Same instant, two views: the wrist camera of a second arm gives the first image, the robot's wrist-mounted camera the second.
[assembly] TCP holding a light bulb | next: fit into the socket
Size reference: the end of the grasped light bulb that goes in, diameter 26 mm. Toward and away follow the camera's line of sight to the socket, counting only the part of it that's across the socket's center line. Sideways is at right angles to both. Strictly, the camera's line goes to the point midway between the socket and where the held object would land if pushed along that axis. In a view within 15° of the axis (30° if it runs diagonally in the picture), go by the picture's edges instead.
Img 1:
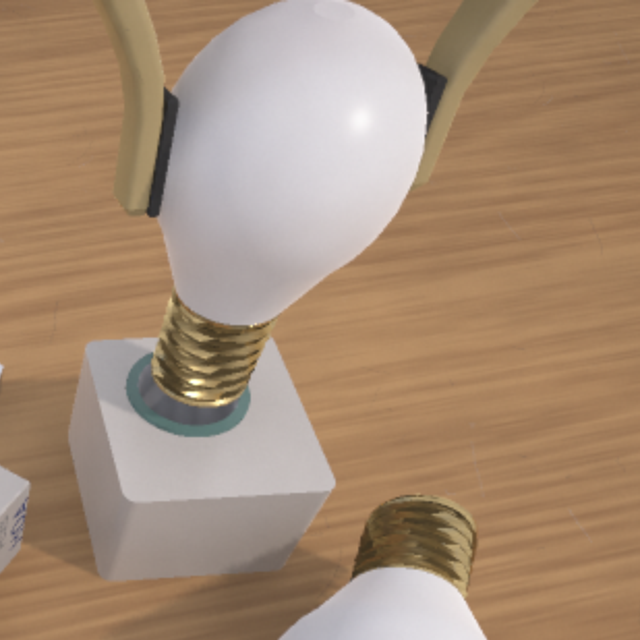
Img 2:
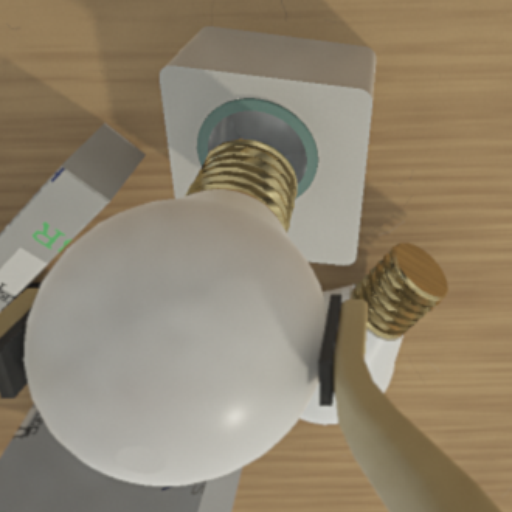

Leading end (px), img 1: [197, 375]
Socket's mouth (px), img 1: [188, 388]
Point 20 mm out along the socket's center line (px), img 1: [209, 328]
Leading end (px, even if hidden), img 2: [251, 179]
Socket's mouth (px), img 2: [257, 156]
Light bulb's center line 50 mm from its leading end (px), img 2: [200, 309]
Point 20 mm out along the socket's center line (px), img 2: [241, 195]
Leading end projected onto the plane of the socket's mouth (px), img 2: [256, 166]
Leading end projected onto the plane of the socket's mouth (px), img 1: [189, 397]

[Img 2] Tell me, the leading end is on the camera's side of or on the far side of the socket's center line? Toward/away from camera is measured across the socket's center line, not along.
Far side

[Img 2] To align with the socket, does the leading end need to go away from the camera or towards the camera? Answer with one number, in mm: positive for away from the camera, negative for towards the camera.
-3.0

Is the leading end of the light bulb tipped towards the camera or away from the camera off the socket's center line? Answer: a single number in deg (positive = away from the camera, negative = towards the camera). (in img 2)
0.4

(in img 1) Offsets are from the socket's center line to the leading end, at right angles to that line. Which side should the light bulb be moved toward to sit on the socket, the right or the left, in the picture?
left
